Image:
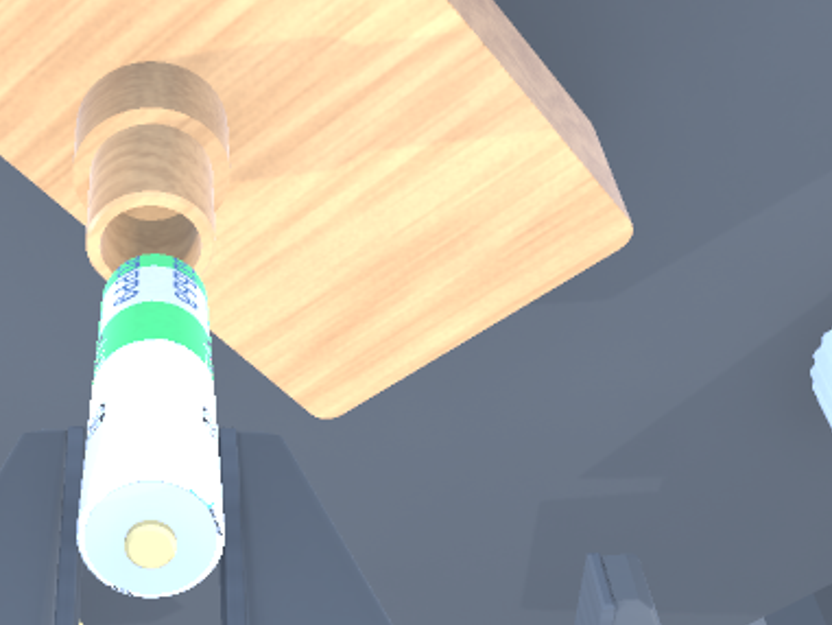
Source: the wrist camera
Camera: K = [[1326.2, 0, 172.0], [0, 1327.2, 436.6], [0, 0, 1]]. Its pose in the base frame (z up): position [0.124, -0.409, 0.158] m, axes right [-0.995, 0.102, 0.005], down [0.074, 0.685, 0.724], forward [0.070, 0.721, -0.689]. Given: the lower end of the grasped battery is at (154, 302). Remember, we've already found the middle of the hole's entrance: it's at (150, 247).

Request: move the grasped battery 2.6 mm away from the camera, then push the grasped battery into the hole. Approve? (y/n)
No. Swing the grasped battery's rear end 18° away from the camera, pivoting on its tip. Then make that move, and slide it straight in.
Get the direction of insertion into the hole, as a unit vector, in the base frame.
[0.00, 0.00, -1.00]
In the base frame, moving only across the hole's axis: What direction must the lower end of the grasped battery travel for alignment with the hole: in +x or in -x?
+x
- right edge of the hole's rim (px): (201, 247)
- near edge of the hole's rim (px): (151, 205)
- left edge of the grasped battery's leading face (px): (104, 301)
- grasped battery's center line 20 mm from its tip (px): (153, 390)
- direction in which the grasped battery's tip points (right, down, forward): [0.00, -0.47, 0.88]
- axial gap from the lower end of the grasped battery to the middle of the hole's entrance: 12.1 mm
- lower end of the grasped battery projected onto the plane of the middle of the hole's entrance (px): (155, 227)
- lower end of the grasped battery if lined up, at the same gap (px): (150, 321)
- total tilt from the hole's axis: 18°
